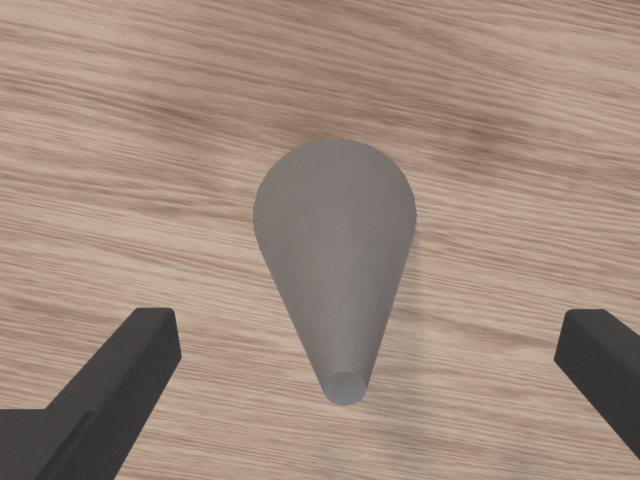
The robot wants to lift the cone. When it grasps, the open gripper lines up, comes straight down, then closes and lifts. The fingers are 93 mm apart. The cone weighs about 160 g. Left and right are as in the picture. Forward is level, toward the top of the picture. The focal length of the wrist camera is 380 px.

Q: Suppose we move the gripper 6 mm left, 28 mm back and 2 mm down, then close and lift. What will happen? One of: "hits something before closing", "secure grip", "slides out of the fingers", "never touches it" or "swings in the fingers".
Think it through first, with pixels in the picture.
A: Open fingertips: [174, 414] and [510, 417]
Their height above the table: 84 mm
Way in: clear.
Between the pads: nothing. They close 10 mm to the side of it.
Answer: never touches it

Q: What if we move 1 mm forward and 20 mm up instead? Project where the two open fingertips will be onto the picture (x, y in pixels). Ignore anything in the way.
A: [141, 386] and [618, 390]

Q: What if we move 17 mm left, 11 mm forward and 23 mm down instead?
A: [144, 257] and [462, 257]

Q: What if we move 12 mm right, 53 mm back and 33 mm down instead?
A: [261, 402] and [509, 404]
